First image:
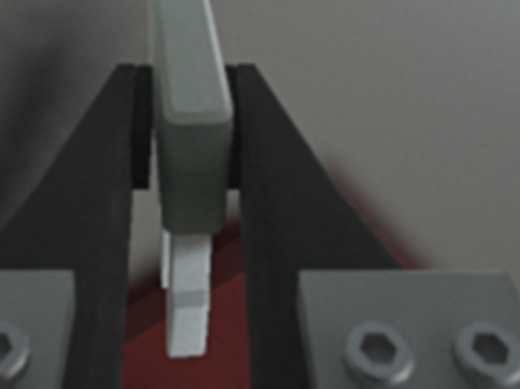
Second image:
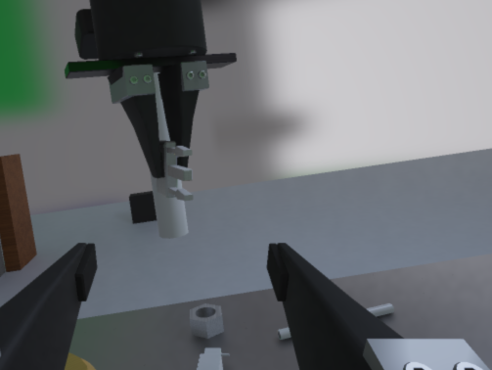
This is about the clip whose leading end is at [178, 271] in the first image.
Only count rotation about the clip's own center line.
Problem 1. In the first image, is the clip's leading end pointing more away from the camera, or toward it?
away

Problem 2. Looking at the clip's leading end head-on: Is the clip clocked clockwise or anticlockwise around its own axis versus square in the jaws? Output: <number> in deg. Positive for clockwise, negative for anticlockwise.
+5
